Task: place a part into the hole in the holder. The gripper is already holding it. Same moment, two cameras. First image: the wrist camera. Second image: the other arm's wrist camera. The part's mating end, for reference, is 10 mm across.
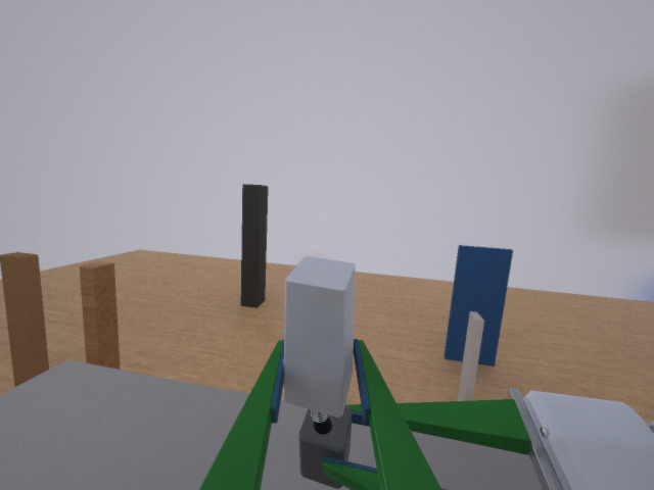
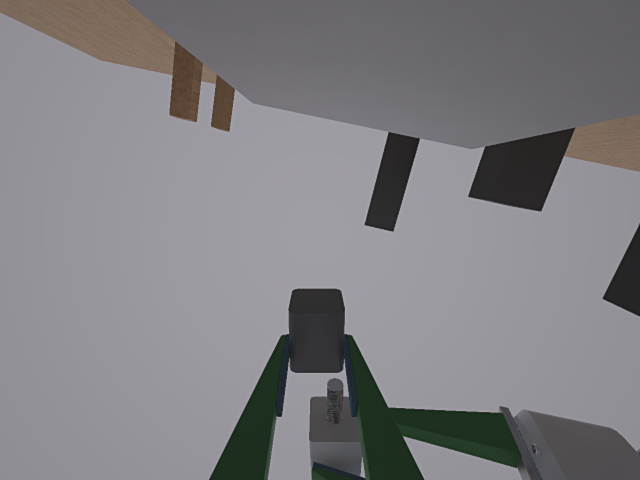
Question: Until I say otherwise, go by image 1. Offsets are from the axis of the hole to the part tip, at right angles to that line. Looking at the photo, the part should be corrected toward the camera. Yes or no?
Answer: No
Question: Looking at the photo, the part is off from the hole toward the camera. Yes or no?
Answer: Yes
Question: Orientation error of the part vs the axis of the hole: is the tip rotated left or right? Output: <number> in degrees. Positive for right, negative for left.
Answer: -1
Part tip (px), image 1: (319, 414)
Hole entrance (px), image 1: (323, 424)
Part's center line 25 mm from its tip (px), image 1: (320, 381)
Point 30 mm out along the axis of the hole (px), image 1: (323, 387)
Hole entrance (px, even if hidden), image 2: (320, 353)
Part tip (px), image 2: (335, 383)
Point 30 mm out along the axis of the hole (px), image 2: (320, 398)
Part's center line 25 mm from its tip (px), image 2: (334, 419)
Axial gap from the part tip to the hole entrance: 19.9 mm
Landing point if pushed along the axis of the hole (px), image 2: (335, 354)
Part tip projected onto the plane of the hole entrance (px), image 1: (319, 438)
